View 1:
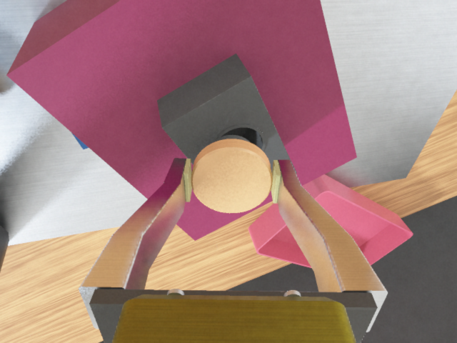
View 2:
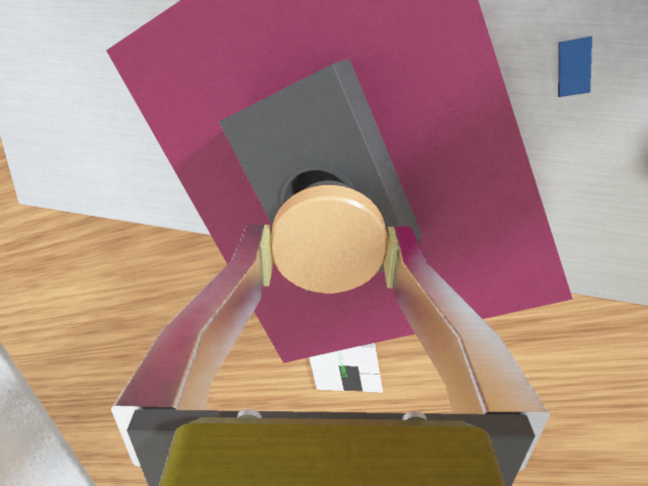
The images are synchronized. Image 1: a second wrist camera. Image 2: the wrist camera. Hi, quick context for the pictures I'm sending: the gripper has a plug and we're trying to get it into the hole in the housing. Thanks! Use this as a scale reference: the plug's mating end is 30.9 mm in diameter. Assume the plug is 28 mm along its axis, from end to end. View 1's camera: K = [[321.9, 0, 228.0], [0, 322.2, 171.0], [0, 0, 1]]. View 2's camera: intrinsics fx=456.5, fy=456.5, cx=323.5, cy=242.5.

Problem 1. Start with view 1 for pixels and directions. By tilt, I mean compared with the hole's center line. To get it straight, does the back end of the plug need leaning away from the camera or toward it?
Away from the camera
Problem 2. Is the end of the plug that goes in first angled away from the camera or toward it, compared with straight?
away
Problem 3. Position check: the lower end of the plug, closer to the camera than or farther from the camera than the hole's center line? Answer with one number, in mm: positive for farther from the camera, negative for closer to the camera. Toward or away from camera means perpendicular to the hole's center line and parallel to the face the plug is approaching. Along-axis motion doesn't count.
-2
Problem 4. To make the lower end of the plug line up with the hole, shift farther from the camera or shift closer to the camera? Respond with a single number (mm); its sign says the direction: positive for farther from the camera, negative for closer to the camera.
2
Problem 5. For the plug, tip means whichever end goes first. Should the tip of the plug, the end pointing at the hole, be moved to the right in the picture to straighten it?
No
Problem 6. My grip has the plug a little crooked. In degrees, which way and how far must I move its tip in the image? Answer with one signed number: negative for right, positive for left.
11°
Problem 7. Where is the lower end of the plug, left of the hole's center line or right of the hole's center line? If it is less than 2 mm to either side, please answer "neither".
Left
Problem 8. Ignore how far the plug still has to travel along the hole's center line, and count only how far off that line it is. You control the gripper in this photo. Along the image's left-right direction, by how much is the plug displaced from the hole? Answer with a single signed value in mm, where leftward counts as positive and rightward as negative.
+6 mm
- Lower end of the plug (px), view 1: (231, 156)
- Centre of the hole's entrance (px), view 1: (238, 148)
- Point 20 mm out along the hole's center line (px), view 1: (248, 170)
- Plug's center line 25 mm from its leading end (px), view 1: (231, 180)
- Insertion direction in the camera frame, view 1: [-0.25, -0.66, 0.71]
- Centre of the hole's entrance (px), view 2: (318, 205)
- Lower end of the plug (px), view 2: (328, 211)
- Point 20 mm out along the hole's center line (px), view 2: (304, 223)
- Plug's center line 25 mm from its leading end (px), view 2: (328, 245)
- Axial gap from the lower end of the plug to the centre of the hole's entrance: 6 mm
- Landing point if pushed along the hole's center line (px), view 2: (332, 206)
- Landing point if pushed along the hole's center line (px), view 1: (229, 150)
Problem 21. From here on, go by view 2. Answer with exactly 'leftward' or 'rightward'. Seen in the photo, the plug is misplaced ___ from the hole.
rightward
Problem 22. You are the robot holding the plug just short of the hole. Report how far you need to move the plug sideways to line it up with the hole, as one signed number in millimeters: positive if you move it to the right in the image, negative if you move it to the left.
-6 mm
